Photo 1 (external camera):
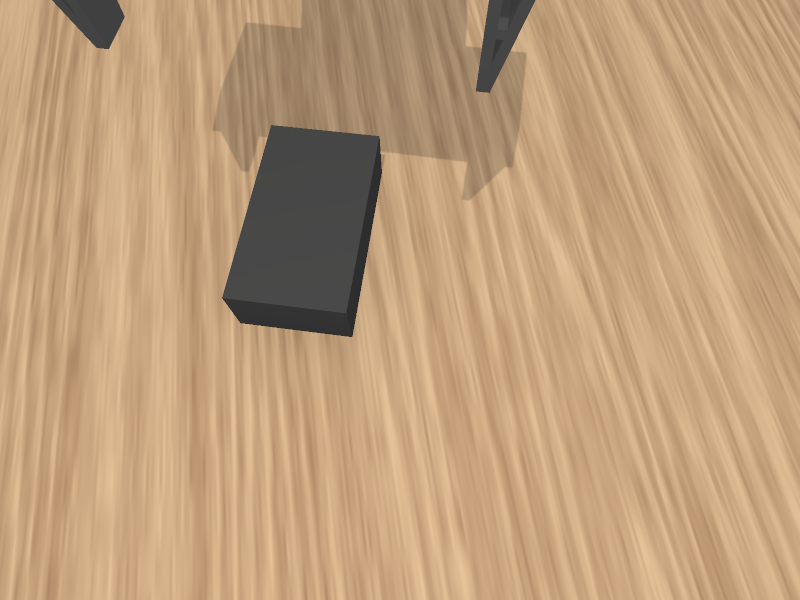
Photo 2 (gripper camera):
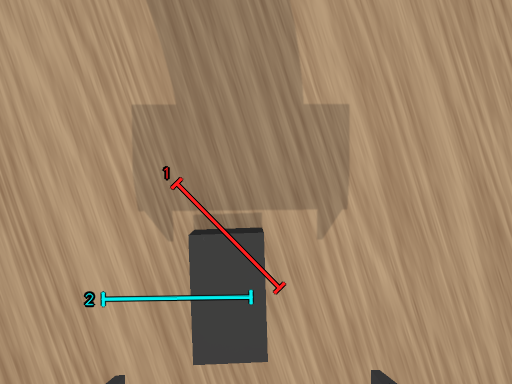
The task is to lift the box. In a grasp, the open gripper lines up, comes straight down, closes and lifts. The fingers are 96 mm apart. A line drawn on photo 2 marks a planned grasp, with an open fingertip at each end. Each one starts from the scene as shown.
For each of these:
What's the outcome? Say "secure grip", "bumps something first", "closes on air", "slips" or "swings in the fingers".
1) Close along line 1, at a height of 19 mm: slips
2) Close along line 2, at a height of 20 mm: bumps something first
